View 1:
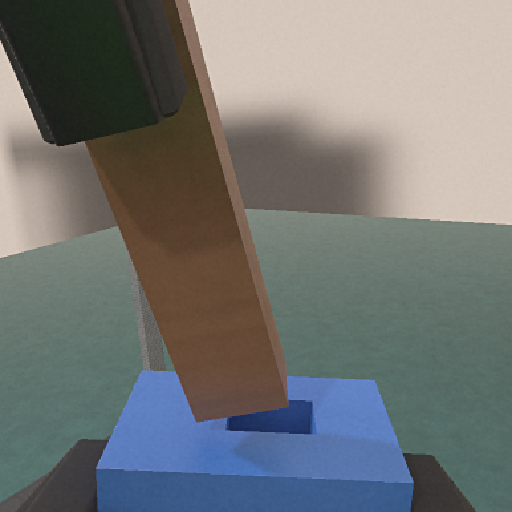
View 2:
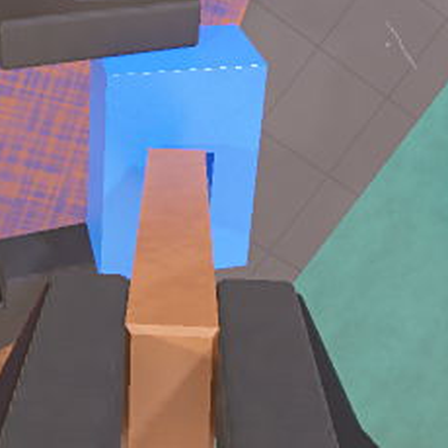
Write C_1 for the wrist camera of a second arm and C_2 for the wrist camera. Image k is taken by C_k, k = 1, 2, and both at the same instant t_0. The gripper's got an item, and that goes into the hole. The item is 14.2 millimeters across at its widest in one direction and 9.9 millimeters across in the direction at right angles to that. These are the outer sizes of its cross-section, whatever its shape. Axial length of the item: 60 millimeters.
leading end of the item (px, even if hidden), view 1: (243, 393)
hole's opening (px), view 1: (271, 414)
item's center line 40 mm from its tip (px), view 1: (166, 159)
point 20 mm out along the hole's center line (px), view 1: (276, 301)
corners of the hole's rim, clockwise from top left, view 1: (229, 397), (312, 400), (317, 434), (225, 430)
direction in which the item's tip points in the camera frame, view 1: [0.23, 0.85, 0.48]
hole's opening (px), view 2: (185, 187)
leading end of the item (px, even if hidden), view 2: (175, 186)
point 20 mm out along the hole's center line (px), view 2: (217, 260)
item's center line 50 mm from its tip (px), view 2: (171, 342)
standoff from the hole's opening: 5.7 mm
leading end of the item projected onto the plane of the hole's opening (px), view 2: (168, 168)
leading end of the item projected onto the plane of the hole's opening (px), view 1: (242, 426)
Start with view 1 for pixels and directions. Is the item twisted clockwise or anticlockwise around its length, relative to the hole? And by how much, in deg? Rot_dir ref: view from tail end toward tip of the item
0 degrees
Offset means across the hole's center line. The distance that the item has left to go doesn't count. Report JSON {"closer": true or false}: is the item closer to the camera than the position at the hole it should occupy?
{"closer": true}
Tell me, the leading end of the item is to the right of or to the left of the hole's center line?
left
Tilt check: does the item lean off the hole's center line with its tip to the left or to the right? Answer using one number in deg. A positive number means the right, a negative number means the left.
15
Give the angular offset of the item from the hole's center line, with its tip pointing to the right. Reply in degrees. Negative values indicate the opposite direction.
15
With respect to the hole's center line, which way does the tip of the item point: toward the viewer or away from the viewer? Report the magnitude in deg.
away, 16 degrees
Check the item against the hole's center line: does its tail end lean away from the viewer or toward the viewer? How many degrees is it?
toward, 16 degrees
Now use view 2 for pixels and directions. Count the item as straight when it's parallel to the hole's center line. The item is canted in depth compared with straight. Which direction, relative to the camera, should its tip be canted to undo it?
Toward the camera
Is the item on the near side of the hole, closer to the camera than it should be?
Yes
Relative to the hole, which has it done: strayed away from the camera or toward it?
toward
